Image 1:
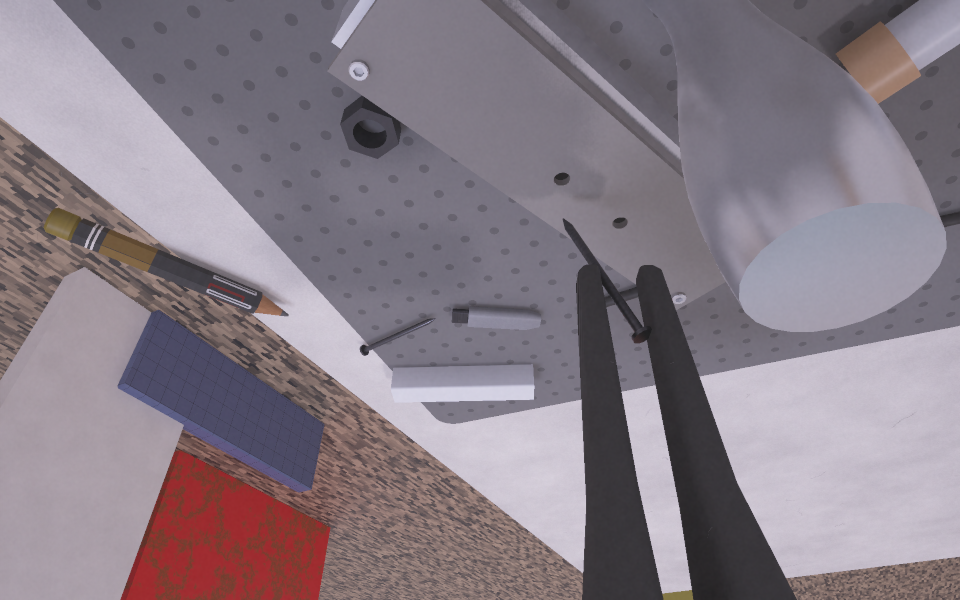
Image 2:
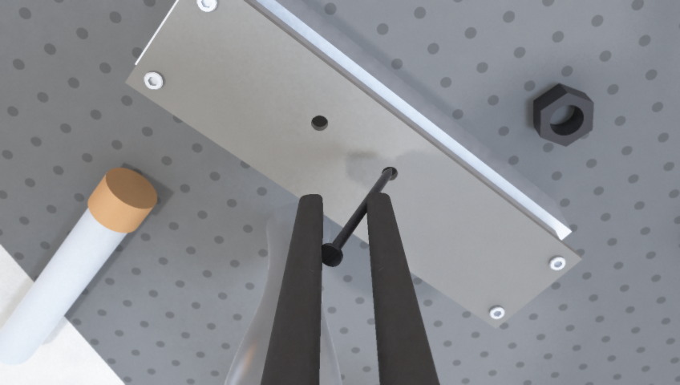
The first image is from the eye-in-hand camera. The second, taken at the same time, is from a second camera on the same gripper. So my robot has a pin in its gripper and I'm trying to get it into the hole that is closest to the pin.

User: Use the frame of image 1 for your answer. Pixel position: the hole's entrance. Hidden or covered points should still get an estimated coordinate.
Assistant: [562, 179]
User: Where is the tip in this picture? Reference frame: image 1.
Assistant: [562, 218]
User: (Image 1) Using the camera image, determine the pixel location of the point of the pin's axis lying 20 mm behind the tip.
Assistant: [597, 269]
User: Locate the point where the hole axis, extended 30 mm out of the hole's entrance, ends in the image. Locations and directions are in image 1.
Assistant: [571, 257]
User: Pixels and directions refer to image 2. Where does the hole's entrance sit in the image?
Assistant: [389, 173]
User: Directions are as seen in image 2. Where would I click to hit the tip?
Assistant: [391, 168]
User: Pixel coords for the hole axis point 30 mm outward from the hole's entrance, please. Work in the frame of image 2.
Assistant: [399, 235]
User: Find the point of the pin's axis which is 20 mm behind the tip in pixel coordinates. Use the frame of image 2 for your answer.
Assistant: [366, 204]
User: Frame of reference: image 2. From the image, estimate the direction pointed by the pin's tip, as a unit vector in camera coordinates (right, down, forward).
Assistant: [0.37, -0.46, 0.81]
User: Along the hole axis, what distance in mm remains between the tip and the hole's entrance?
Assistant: 8.7 mm
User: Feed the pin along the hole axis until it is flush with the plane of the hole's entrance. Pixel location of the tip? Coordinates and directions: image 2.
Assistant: [389, 153]
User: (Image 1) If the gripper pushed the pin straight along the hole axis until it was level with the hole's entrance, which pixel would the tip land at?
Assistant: [560, 197]
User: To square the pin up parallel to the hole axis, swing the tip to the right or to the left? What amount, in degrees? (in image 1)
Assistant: 21° right
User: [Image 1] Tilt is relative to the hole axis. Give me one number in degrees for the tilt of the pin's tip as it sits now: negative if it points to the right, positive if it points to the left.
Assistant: +21°
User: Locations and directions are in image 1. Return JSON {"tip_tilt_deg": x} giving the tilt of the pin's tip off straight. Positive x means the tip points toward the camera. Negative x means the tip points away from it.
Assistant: {"tip_tilt_deg": 7}
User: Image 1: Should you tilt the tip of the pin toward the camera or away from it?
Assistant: away
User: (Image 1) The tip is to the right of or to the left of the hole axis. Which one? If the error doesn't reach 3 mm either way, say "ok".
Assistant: ok
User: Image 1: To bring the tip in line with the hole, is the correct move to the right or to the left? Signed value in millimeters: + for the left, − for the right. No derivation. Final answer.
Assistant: -1.0
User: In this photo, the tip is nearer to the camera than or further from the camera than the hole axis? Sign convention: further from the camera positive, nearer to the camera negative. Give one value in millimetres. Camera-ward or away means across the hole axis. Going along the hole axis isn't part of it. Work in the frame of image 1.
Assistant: 6.4
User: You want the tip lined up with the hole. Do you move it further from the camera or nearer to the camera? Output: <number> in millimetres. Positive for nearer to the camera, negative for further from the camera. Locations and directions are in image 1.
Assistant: 6.4
